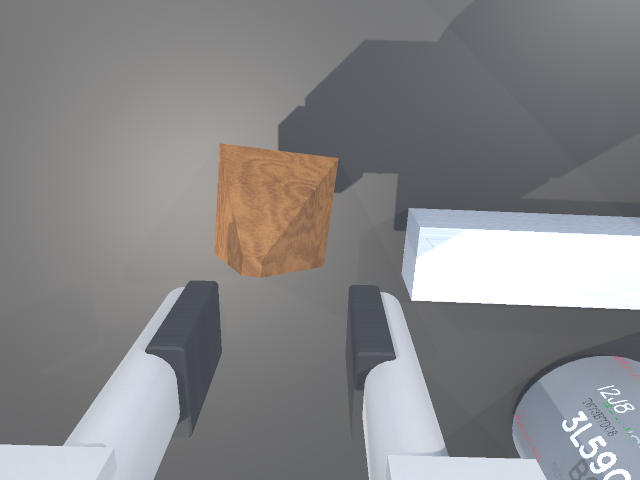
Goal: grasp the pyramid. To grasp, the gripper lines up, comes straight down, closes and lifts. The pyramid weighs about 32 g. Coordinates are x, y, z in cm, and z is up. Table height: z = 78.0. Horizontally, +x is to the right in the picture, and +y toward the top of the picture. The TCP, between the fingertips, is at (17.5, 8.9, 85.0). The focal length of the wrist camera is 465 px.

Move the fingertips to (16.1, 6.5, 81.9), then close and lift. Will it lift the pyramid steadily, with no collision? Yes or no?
No

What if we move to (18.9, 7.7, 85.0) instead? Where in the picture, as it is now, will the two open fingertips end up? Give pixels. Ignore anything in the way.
(270, 355) and (393, 358)

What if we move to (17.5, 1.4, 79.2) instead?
(259, 398) and (338, 400)

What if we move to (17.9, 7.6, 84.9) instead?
(237, 356) and (359, 359)

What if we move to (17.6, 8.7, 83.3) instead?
(234, 297) and (347, 300)
